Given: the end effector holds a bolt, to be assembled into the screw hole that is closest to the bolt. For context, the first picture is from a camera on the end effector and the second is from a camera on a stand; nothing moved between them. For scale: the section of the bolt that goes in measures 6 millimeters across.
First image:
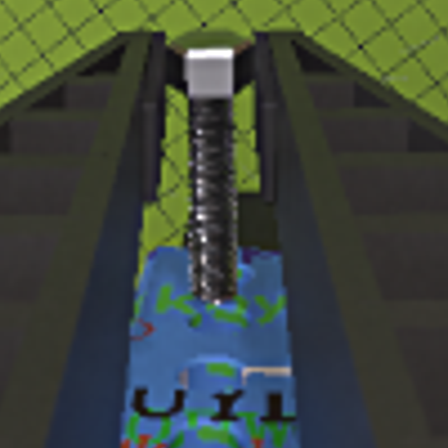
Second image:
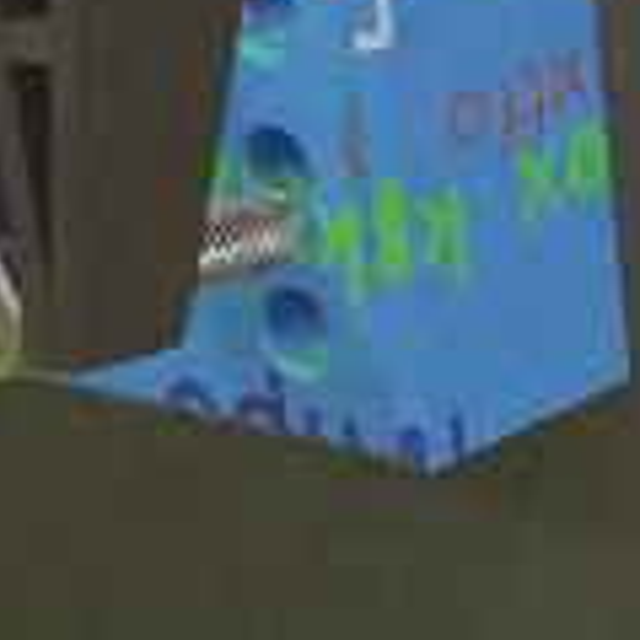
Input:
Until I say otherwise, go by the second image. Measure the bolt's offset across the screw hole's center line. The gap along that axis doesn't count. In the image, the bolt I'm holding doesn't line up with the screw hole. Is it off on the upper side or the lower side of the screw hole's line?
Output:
lower
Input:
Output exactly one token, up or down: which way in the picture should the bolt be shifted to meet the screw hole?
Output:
up
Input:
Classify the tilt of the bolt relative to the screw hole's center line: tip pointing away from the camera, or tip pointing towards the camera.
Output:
Away
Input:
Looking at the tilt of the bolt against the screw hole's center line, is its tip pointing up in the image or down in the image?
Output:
Down
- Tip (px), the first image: [215, 292]
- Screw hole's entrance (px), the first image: [219, 318]
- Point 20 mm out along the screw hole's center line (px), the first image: [220, 154]
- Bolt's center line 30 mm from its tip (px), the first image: [209, 58]
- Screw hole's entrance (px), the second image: [276, 174]
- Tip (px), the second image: [273, 226]
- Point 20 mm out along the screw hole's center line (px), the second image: [90, 253]
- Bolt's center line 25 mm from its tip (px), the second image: [41, 293]
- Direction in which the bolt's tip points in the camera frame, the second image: [0.60, -0.26, 0.76]
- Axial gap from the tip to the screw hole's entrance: 1.7 mm
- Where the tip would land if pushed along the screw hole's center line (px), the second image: [289, 219]
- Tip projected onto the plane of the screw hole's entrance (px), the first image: [214, 305]
